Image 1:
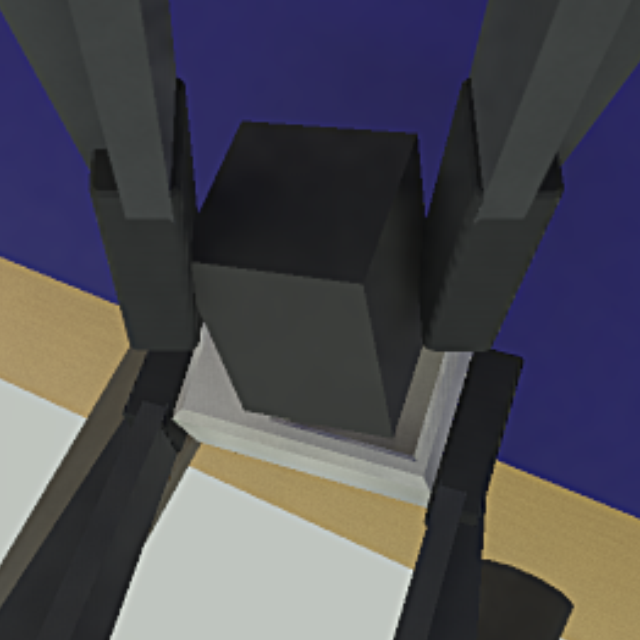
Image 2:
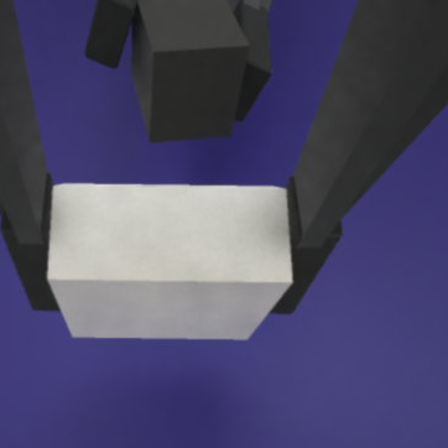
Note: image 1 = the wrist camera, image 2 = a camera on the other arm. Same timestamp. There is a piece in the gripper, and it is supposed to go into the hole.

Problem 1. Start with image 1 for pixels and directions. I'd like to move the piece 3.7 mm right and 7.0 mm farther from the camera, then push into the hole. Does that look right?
No. Tilt the piece's tail end 19 degrees closer to the camera, pivoting on its leading end. Then make that move, and push it straight in.
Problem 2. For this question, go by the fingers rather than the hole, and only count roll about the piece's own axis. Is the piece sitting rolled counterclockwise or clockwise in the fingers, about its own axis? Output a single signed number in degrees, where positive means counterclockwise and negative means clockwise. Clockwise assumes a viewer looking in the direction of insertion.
-19
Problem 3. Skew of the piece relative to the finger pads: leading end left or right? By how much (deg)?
Right, 13 degrees
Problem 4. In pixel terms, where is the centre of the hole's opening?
x=364, y=368
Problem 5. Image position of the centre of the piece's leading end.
x=339, y=359
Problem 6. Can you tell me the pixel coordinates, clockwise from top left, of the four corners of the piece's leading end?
x=292, y=289, x=434, y=309, x=393, y=439, x=244, y=410
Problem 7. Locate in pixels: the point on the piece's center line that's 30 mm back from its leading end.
x=303, y=221
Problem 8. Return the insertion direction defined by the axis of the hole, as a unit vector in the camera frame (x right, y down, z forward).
[0.16, 0.17, 0.97]
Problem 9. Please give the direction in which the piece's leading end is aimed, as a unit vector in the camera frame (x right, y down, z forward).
[0.22, 0.47, 0.85]
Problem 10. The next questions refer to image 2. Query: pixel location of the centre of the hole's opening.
x=193, y=224
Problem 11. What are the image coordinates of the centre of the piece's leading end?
x=195, y=98
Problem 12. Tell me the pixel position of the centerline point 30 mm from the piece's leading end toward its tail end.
x=173, y=38
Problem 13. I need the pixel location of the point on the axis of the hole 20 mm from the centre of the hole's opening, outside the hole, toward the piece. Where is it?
x=192, y=157
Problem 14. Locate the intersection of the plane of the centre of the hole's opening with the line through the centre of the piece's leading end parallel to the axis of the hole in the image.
x=197, y=207
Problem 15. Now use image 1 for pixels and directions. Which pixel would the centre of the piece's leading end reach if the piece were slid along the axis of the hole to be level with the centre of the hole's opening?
x=352, y=408
